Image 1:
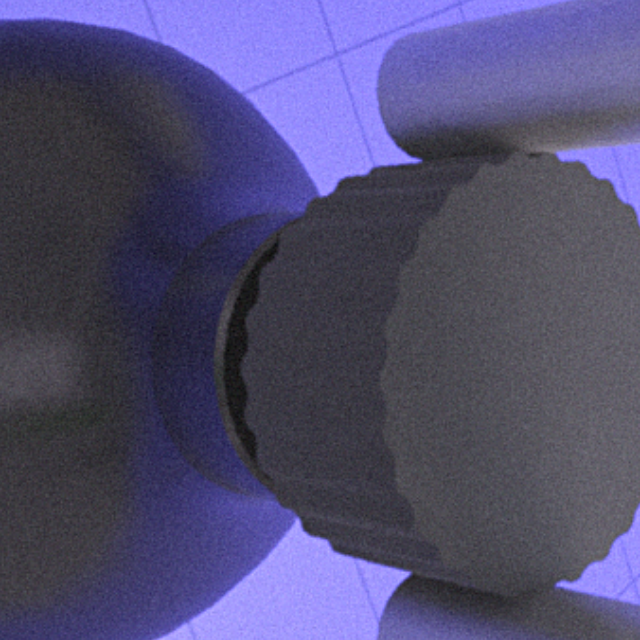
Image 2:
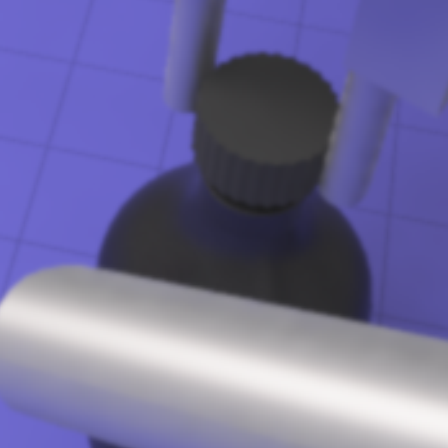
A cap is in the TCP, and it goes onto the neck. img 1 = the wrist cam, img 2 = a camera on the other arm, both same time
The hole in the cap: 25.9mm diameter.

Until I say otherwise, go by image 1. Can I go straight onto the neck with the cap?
Yes. It's lined up and straight, so guide it straight on.
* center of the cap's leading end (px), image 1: (407, 362)
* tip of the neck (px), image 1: (345, 359)
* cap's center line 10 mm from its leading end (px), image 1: (500, 369)
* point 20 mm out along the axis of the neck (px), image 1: (526, 371)
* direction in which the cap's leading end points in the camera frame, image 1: [-0.72, 0.00, 0.70]
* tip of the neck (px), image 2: (256, 169)
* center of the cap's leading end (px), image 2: (261, 148)
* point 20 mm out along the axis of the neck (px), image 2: (268, 112)
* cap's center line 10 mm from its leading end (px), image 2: (266, 119)
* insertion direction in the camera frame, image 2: [-0.05, 0.70, 0.72]
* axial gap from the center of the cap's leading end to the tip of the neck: 7 mm
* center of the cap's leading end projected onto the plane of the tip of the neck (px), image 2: (256, 169)
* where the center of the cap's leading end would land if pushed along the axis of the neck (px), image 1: (345, 358)
